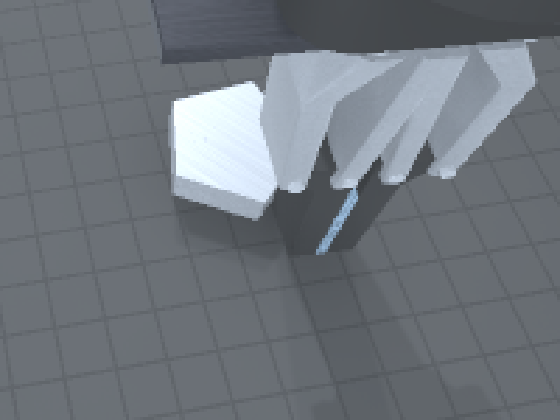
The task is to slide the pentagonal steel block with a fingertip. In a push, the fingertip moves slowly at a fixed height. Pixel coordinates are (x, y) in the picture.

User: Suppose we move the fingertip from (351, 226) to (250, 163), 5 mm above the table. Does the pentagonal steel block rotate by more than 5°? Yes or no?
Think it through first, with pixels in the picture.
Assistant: In the picture, it goes mostly left.
The center of mass is at (231, 148).
The push's line passes through the center of mass.
Pushing left, through the center of mass, slides it with almost no turn.
Answer: No
